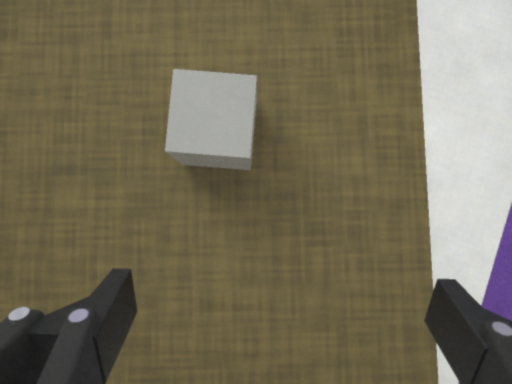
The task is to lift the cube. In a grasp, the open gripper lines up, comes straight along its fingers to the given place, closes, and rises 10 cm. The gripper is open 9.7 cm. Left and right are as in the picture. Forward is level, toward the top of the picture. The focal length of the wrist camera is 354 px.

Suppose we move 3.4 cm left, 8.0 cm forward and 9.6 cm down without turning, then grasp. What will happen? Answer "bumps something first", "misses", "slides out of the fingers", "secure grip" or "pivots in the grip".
secure grip

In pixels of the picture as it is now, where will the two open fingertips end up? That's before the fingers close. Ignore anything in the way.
(134, 127) and (292, 133)

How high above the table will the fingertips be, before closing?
3.0 cm

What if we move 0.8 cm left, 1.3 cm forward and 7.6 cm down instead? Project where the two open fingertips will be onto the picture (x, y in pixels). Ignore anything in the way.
(166, 238) and (344, 244)
